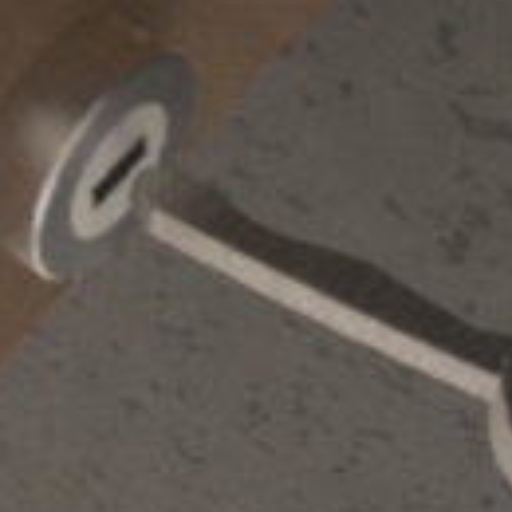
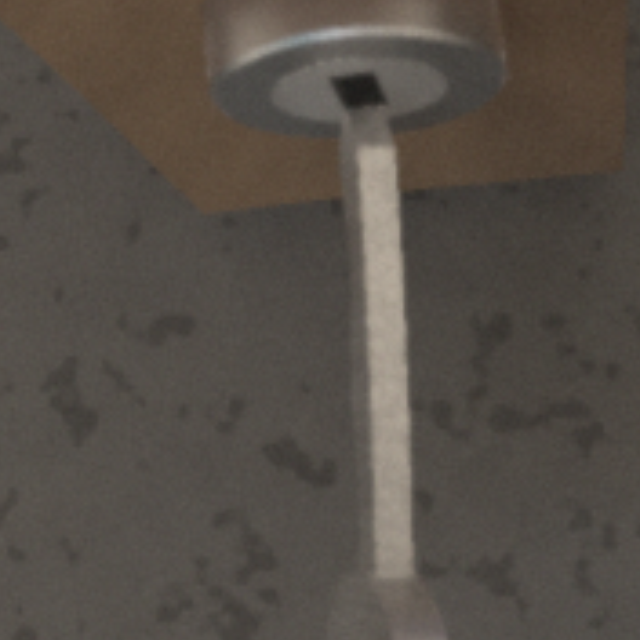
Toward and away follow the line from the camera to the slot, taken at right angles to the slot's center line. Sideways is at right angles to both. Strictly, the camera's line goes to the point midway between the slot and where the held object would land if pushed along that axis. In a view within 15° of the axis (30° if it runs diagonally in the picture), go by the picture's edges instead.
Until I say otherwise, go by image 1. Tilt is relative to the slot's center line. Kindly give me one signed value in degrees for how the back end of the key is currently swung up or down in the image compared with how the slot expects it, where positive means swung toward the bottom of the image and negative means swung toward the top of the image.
-5°

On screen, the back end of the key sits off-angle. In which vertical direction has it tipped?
Up

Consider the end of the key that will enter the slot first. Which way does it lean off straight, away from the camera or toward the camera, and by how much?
Toward the camera, 5°

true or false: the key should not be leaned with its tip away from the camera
false
